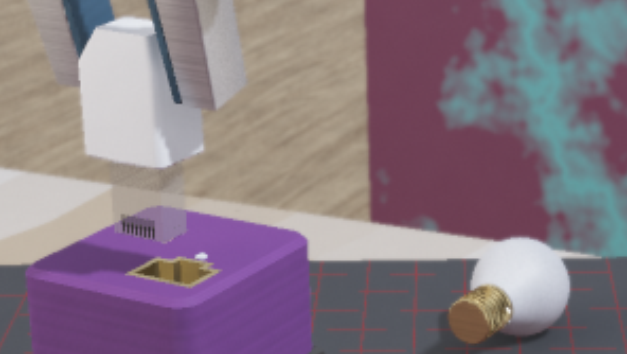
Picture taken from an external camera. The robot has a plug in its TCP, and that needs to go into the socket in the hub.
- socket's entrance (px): (173,272)
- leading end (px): (150,232)

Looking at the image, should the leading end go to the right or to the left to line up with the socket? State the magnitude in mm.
right, 3.7 mm
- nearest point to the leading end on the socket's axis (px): (171,236)
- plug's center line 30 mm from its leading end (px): (139,73)
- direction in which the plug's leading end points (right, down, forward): [0.04, 0.94, 0.34]

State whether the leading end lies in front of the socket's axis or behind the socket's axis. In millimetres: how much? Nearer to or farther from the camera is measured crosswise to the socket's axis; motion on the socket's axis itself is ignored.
behind, 2.9 mm

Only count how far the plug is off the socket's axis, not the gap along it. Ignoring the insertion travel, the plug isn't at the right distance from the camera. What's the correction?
Bring it closer to the camera.

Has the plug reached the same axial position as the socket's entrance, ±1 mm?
no
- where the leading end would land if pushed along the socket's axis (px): (153,268)
